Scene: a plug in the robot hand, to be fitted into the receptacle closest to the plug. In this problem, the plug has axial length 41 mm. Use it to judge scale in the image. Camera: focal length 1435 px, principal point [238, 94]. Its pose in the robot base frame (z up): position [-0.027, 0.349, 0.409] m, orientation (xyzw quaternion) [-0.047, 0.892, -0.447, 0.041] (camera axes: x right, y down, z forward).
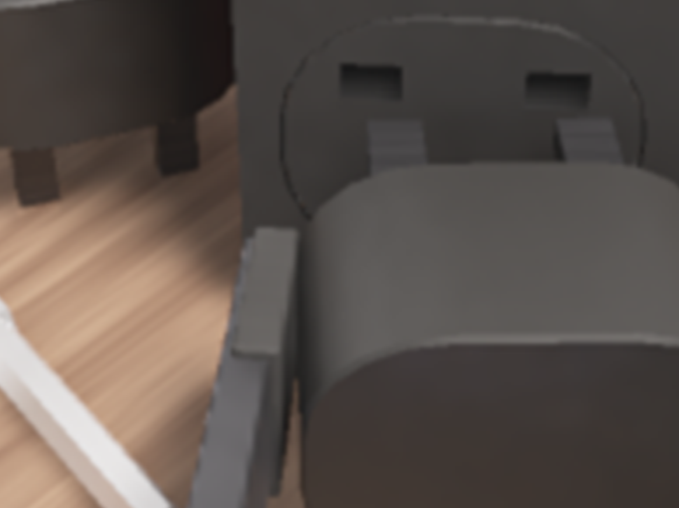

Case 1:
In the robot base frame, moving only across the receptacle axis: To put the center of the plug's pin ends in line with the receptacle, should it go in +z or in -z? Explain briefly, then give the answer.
Move right ≈ -2.7 mm, along [-1.00, 0.00, 0.07]
Move away from the camera ≈ -3.8 mm, along [-0.07, 0.00, -1.00]
z: -2.7 × 0.07 + -3.8 × -1.0 = 3.6 mm
=> +z

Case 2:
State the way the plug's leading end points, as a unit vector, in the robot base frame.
[0.10, -0.99, 0.03]

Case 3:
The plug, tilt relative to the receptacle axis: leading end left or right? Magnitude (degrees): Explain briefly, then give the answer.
Leading end at [481, 189]
30 mm back along its center line: [513, 380]
If it were straight, that would be at [484, 373]
The difference has a component of 28.8 px right
At about 9.6 px/mm, that's 28.8 / 9.6 = 3.0 mm
Its rear end leans asin(3.0 / 30) = 6° that way, so its leading end points left
=> Left, 6 deg

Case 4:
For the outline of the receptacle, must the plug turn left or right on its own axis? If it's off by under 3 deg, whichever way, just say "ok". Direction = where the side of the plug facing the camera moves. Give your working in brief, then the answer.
Across its leading end, its midline runs from [365, 191] to [597, 187]
Matched to the receptacle, that would run from [365, 191] to [597, 187]
So it's rolled about 0°
=> ok

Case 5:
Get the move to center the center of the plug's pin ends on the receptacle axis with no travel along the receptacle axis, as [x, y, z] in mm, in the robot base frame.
[3.0, 0.0, 3.6]

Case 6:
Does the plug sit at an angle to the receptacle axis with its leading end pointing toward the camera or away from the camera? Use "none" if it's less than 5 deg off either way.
none

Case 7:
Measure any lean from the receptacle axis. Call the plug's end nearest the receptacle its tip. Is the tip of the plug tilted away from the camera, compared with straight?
No

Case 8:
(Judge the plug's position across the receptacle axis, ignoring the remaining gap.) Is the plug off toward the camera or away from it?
away

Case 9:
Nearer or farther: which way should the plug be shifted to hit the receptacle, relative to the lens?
Nearer

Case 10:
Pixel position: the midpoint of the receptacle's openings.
[458, 149]

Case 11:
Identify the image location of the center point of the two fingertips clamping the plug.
[507, 313]

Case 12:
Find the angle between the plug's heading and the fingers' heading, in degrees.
12 deg

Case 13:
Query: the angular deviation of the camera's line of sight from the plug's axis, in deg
43 deg

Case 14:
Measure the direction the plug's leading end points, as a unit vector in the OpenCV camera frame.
[0.02, -0.62, 0.78]

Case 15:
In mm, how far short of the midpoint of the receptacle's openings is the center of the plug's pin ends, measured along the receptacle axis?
3.2 mm

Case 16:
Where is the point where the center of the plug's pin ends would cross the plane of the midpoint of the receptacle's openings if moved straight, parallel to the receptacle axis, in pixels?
[480, 172]
